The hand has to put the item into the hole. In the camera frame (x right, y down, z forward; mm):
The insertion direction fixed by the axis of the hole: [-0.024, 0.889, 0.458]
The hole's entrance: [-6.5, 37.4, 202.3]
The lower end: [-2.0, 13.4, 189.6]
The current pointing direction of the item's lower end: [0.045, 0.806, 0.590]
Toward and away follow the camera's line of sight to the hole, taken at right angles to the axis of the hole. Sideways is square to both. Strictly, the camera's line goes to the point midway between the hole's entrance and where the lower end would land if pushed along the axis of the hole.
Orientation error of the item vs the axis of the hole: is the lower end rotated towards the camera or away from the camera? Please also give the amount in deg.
Away, 9 deg

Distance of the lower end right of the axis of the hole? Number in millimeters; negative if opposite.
+4

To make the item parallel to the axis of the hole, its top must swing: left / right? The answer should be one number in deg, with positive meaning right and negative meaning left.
+4
